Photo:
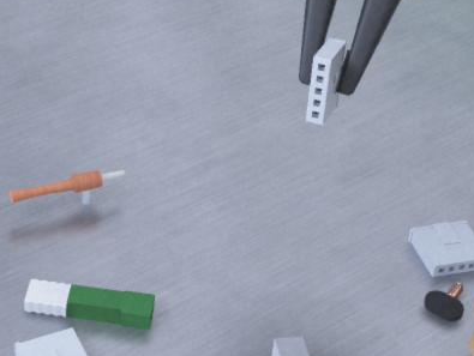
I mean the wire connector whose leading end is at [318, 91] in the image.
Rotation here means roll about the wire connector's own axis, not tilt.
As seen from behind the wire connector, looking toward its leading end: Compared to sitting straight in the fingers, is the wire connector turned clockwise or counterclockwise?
Clockwise
